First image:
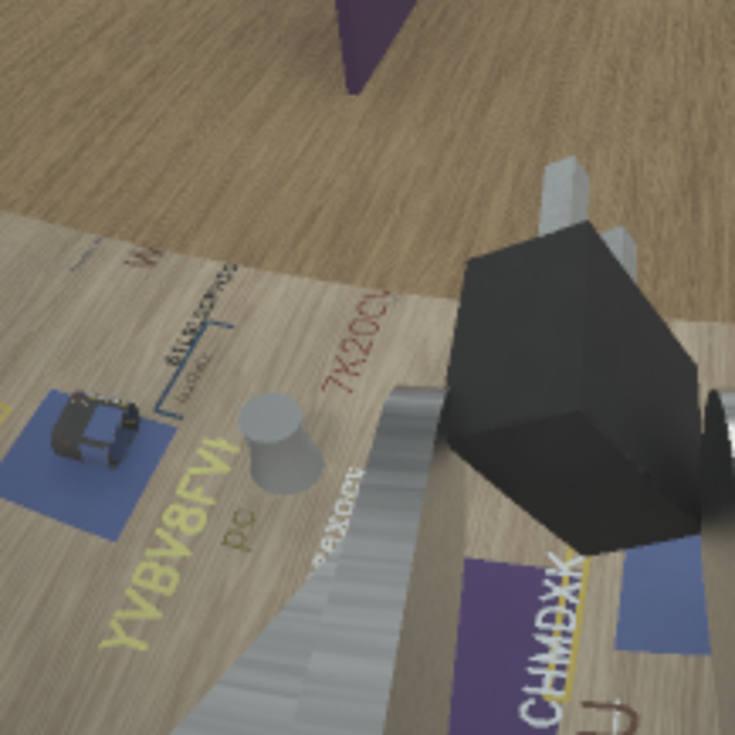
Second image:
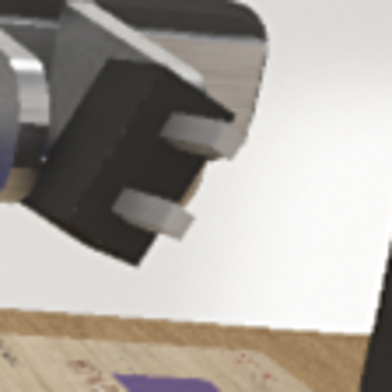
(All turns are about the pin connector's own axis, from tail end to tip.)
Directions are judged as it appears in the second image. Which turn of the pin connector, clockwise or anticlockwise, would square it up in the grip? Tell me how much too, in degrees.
anticlockwise, 27.7°
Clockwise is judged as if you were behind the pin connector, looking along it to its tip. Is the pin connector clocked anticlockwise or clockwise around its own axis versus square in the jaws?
anticlockwise
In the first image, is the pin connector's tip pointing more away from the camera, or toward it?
away
